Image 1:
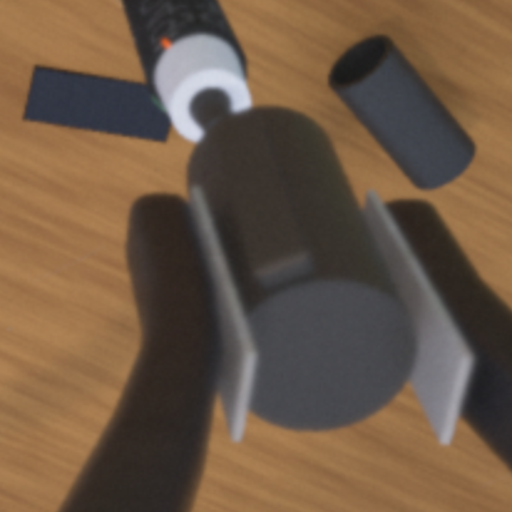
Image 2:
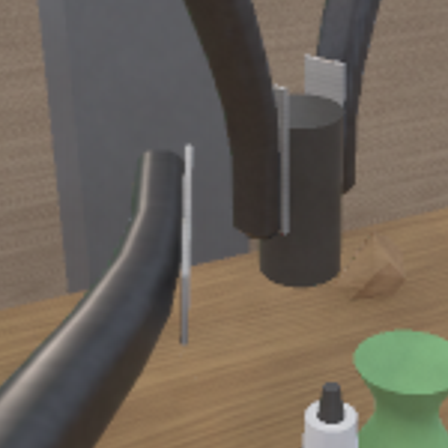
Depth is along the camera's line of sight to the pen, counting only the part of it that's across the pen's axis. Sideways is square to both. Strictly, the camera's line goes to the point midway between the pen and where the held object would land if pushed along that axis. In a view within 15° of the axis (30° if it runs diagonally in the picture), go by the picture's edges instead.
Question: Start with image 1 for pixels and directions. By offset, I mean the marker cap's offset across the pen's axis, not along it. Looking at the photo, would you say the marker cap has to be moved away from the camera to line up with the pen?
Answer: Yes

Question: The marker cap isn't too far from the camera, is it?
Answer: No, it isn't.

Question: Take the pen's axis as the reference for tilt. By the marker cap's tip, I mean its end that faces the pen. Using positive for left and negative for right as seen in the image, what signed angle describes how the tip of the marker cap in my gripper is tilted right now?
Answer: -3°
